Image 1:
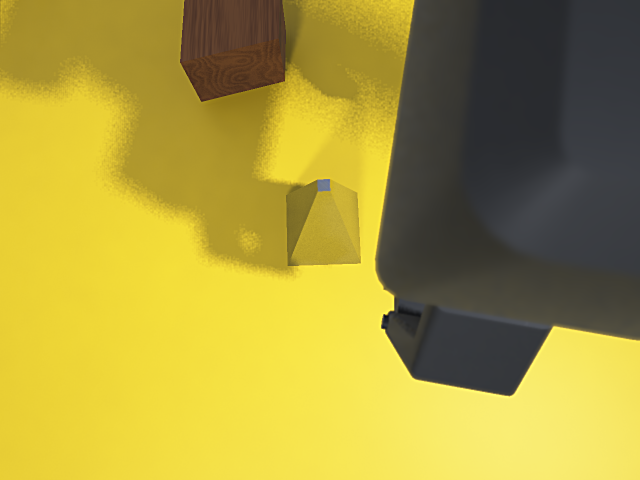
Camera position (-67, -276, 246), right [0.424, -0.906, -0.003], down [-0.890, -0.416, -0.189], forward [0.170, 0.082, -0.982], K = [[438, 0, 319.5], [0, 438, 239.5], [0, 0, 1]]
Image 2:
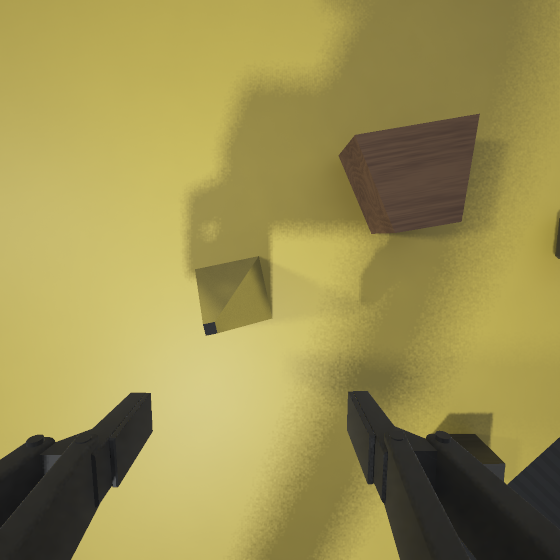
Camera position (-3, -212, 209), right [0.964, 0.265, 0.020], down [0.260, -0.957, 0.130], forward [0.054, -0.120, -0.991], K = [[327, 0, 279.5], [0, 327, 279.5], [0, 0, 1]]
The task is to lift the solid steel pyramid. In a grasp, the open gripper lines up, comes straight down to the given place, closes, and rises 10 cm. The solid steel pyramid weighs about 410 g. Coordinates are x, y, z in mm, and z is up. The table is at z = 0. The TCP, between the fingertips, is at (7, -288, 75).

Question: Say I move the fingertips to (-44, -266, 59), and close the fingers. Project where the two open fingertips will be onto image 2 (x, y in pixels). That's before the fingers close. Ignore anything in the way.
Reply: (67, 326) and (249, 326)

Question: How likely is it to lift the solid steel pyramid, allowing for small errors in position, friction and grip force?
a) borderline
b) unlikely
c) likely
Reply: a

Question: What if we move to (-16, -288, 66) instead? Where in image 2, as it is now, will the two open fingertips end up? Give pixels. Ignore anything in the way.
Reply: (110, 390) and (295, 388)

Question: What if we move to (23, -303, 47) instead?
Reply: (196, 418) and (356, 417)

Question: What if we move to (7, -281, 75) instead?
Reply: (155, 397) and (351, 396)

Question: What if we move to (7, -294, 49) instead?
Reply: (167, 396) and (332, 395)
